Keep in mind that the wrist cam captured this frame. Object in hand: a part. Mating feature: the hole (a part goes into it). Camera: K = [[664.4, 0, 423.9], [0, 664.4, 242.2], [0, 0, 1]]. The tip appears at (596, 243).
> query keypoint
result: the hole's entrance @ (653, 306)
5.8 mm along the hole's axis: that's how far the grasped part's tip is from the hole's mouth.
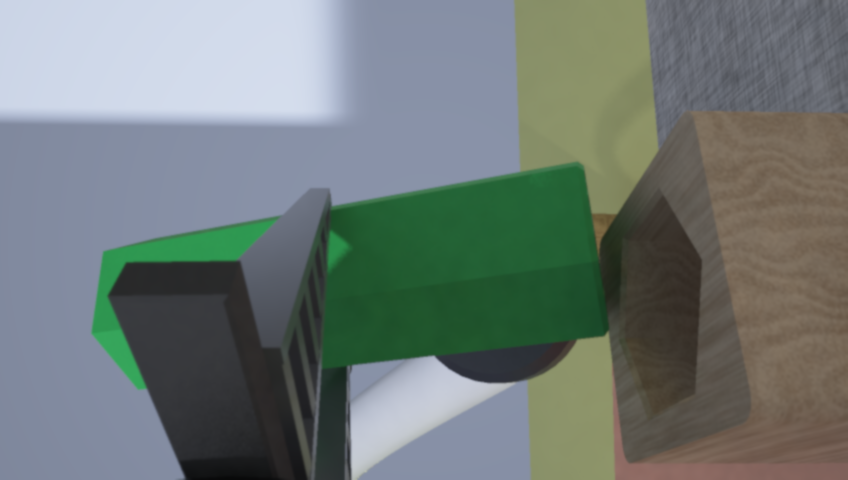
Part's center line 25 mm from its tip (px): (482, 260)
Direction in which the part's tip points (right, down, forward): [0.95, -0.15, -0.25]
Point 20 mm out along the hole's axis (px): (547, 305)
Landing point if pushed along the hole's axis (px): (623, 243)
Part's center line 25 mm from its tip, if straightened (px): (479, 242)
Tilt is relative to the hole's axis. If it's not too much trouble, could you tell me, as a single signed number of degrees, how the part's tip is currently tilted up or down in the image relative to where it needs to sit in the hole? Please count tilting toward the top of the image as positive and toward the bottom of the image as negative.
+9°
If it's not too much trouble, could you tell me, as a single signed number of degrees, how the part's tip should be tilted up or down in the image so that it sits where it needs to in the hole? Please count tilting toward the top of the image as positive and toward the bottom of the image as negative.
-9°
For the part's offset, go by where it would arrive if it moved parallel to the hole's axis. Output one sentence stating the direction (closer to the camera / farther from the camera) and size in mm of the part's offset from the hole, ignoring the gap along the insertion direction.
The part is 17 mm farther from the camera.
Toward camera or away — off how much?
17 mm away from the camera.
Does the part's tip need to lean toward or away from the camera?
It needs to lean away from the camera.
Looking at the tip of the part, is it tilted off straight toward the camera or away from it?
Toward
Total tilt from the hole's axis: 19 deg
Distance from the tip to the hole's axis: 21 mm
